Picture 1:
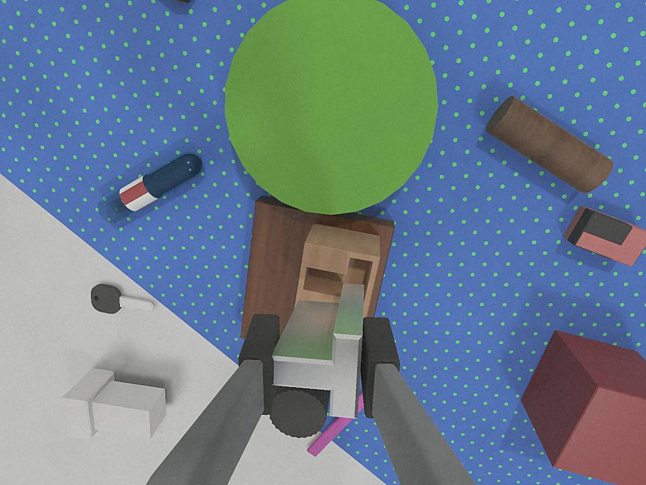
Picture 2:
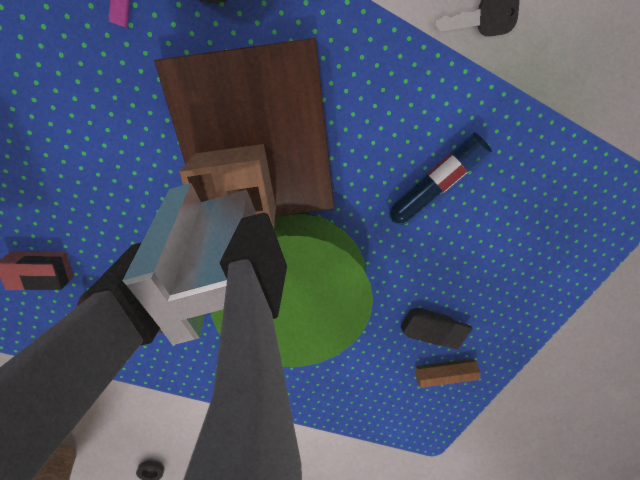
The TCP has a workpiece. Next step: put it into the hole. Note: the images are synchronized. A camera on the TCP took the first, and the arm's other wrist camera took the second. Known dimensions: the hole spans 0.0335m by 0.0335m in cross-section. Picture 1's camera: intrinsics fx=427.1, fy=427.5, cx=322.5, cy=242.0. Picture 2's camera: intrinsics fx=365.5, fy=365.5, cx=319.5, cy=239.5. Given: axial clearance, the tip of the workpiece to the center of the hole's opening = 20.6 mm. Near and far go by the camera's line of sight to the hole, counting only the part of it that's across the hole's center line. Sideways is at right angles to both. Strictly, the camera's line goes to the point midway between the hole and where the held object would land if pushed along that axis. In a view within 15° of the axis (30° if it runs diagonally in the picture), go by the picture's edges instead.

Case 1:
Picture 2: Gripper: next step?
Tilt the workpiece's back end 5 degrees to the left and 6 degrees toward the viewer, pivoting on its leading end. Turn it 8 degrees clockwise, as seen from its back end. Move the workpiece 3.4 mm to the right and 4.7 mm away from the viewer. Then guide it straight in.
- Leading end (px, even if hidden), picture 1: [330, 312]
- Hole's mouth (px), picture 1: [335, 284]
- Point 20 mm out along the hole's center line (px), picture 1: [332, 301]
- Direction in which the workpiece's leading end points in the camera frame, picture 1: [0.10, -0.19, 0.98]
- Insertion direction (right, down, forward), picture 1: [0.11, -0.32, 0.94]
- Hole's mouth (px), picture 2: [228, 203]
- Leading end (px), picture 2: [218, 208]
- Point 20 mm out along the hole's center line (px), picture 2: [222, 219]
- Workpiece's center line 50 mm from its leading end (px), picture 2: [200, 279]
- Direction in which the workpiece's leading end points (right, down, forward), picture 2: [-0.10, -0.57, 0.82]
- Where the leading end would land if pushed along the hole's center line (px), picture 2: [225, 192]
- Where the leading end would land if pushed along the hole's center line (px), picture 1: [334, 294]

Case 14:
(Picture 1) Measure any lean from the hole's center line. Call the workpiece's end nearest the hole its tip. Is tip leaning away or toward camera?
away
